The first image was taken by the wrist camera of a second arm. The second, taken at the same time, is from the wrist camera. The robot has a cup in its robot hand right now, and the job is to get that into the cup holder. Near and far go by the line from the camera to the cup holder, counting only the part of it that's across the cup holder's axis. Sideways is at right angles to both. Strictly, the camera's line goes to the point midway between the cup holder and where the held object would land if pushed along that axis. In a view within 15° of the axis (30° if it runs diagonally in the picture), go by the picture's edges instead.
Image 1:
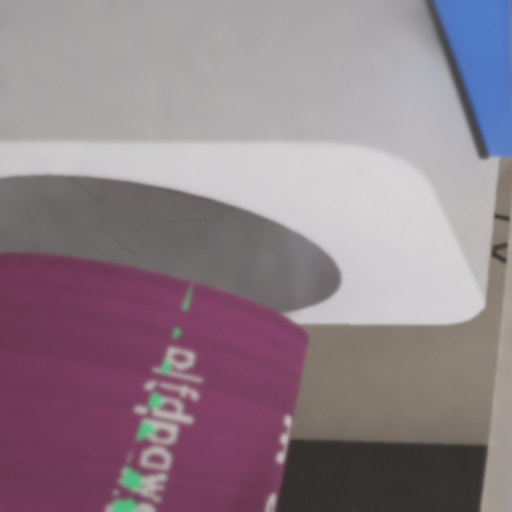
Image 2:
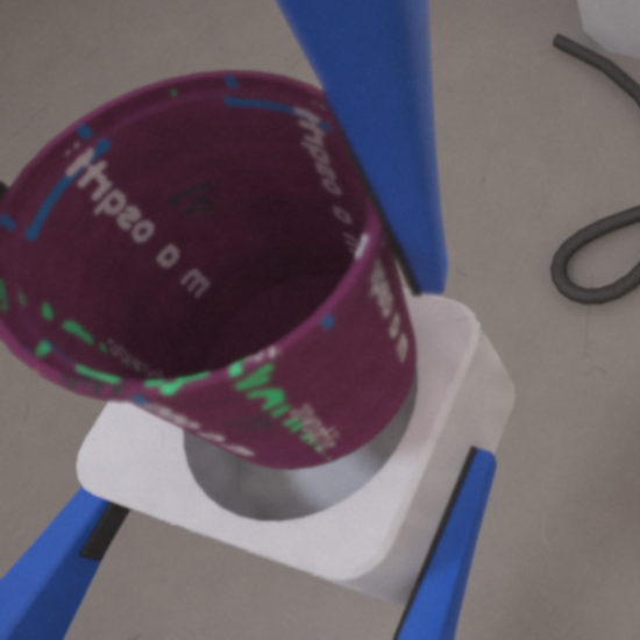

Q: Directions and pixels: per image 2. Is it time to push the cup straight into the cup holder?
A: No. Swing the cup's rear end 5° down in the image and 5° farther from the camera, pivoting on its leading end. Shift the cup 5 mm down in the image. Then slide it straight in.
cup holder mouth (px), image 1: [157, 258]
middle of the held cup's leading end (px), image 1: [154, 307]
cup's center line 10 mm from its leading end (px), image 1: [118, 400]
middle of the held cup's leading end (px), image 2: [309, 365]
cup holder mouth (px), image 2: [299, 398]
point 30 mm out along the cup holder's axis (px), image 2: [187, 308]
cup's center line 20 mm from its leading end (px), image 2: [258, 301]
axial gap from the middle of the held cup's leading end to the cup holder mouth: 4 mm
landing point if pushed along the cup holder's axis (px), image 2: [320, 375]
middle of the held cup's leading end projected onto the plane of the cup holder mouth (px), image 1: [165, 273]
